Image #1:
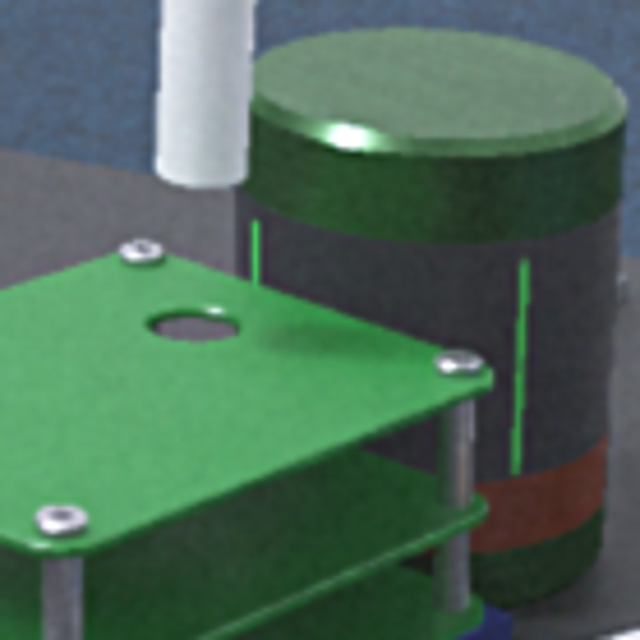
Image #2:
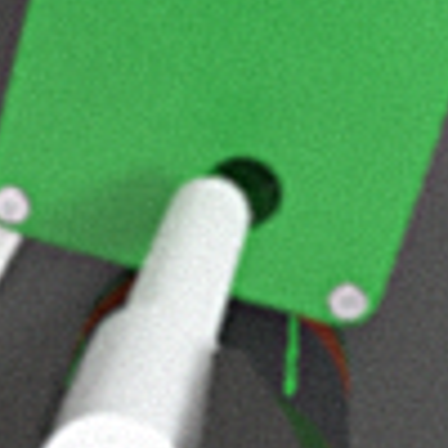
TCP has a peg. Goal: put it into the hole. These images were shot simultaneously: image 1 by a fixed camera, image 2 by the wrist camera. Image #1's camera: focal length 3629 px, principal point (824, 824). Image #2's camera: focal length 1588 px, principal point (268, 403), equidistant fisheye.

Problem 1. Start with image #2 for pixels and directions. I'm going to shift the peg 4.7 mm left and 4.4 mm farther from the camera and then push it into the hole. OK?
Not yet. That move goes the wrong way. Swing the peg's rear end 3° right, pivoting on its tip. Shift the peg 4.7 mm right and 4.4 mm farther from the camera. Then slide it straight in.
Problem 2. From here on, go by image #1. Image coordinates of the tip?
(201, 171)
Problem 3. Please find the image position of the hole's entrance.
(194, 324)
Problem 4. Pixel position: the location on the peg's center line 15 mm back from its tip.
(206, 66)
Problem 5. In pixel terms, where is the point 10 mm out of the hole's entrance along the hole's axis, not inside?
(194, 257)
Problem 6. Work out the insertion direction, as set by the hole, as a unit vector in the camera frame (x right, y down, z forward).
[-0.08, 0.88, 0.47]
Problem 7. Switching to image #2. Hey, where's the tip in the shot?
(208, 215)
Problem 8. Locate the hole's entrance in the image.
(242, 194)
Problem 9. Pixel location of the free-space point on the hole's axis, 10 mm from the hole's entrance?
(239, 214)
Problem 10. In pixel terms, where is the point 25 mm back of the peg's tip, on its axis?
(187, 275)
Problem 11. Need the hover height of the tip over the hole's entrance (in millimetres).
24.7
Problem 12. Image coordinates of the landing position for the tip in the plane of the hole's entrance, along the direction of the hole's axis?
(220, 165)
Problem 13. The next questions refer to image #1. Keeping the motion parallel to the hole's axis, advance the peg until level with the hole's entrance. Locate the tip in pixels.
(201, 340)
